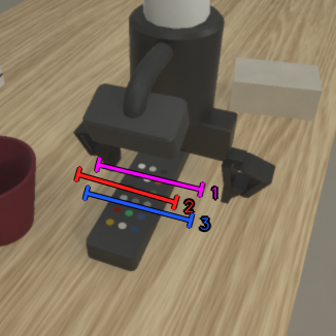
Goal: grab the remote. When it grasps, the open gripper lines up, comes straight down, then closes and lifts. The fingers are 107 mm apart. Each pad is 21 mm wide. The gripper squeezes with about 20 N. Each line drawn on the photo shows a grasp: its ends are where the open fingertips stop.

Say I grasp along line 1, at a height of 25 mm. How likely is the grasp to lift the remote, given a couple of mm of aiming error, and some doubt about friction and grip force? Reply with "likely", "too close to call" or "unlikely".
unlikely
